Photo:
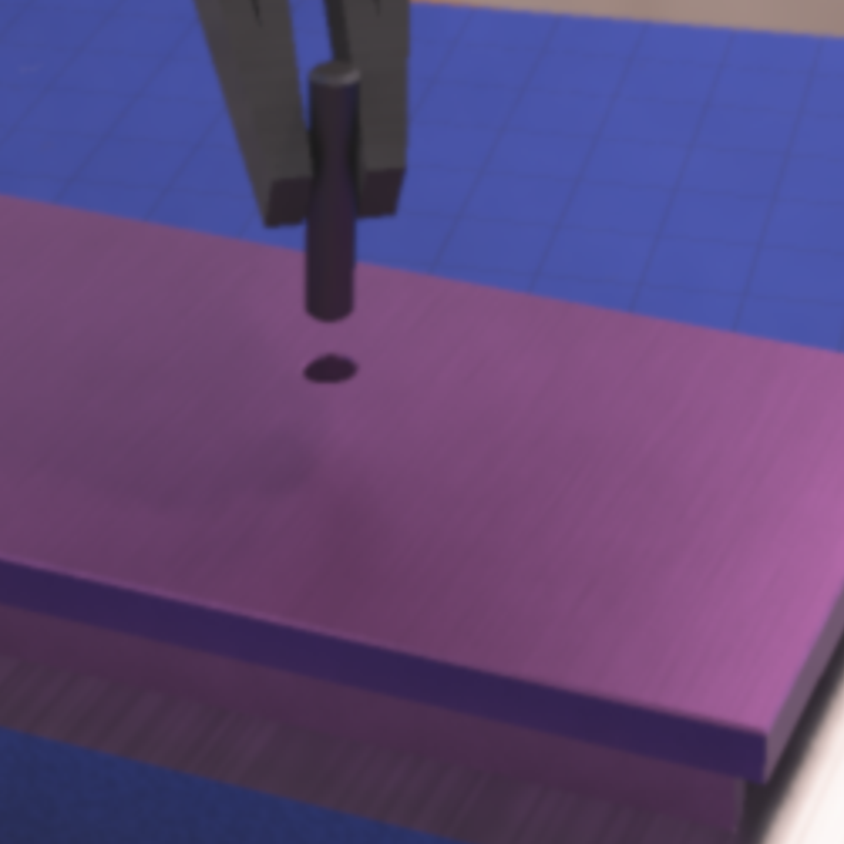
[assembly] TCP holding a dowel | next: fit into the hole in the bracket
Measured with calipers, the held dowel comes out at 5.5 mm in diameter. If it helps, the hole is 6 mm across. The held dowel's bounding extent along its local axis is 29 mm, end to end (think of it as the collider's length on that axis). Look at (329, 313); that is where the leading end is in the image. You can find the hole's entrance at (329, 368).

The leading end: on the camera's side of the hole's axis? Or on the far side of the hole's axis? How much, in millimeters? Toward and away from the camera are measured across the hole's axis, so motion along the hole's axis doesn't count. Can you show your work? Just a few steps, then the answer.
Leading end at (329, 313), hole at (329, 368)
Gap along the axis ≈ 9.5 mm
Pushed straight in, it lands at (331, 389)
Its miss has a component of 21.2 px towards the camera
Scale that way ≈ 4.7 px/mm
Offset = 21.2 / 4.7 = 4.5 mm
Answer: 4.5 mm to the camera's side
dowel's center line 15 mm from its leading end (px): (331, 188)
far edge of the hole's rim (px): (329, 354)
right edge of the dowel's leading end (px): (348, 313)
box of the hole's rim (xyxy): [302, 354, 356, 382]
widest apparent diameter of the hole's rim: 54 px
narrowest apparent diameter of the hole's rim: 28 px
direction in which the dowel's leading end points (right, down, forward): [-0.06, 0.92, 0.38]
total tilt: 3°
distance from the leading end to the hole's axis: 4.5 mm
